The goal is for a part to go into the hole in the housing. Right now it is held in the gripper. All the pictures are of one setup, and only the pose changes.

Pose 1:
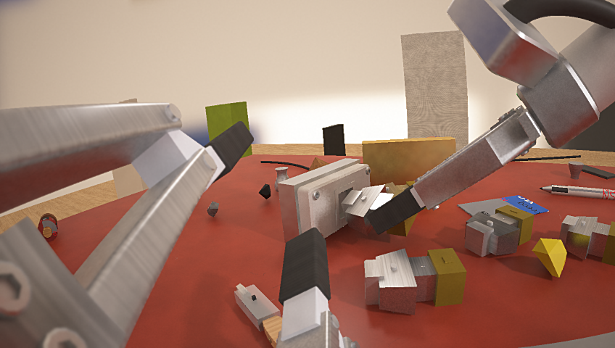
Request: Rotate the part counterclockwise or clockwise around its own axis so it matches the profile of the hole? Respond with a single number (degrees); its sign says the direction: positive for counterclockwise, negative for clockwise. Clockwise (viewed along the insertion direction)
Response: -18

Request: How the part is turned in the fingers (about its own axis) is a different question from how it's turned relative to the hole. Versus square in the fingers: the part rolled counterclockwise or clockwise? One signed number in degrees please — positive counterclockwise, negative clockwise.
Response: 18

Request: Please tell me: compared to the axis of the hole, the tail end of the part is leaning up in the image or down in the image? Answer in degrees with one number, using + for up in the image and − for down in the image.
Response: 1

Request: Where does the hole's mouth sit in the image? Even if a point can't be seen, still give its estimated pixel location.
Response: (346, 203)

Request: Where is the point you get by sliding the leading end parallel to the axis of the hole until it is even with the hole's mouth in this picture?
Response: (343, 204)

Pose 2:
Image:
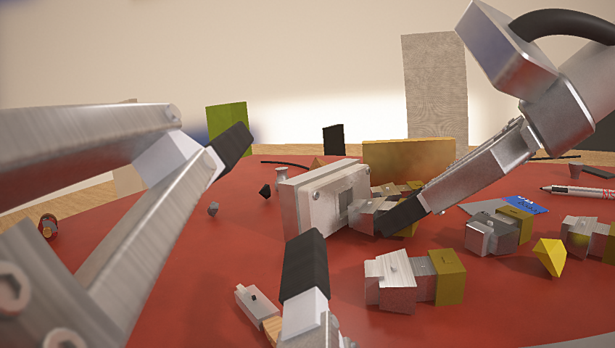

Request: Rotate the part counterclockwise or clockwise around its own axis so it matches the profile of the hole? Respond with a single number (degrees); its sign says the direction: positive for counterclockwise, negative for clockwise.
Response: 0

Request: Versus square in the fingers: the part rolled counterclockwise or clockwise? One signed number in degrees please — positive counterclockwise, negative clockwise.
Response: 0

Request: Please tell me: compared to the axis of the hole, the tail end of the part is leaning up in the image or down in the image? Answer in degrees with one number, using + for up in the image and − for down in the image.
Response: 5

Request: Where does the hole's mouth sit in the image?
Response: (346, 203)

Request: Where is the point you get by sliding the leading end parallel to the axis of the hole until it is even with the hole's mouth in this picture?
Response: (347, 211)

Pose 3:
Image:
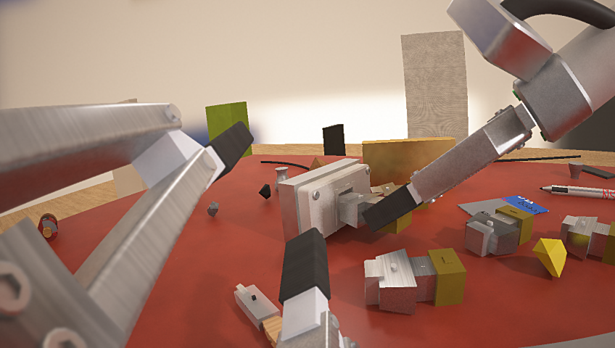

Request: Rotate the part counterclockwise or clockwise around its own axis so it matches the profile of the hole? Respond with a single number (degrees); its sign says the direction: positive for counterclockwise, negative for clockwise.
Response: 5

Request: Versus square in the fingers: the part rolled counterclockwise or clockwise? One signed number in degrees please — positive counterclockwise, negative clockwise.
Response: 0

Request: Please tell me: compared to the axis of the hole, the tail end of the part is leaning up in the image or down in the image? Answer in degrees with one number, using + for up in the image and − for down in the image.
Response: 0

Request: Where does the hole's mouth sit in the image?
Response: (346, 203)

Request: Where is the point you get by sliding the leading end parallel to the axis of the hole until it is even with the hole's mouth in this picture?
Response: (342, 205)
